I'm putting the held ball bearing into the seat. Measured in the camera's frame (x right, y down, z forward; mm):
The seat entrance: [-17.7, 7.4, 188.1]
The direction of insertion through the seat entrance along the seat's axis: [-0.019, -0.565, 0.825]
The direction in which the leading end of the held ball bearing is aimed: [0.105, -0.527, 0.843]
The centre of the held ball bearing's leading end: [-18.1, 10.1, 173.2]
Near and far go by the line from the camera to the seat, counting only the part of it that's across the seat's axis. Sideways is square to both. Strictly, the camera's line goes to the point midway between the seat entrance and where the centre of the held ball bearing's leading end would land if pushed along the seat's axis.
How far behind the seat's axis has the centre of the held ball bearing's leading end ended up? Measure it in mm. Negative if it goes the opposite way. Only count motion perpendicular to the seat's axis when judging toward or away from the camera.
-6

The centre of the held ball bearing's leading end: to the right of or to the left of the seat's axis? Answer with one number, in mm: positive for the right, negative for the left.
-1

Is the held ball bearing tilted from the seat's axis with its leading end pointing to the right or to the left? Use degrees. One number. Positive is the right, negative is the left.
7

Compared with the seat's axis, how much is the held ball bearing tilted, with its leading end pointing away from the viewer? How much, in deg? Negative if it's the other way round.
1
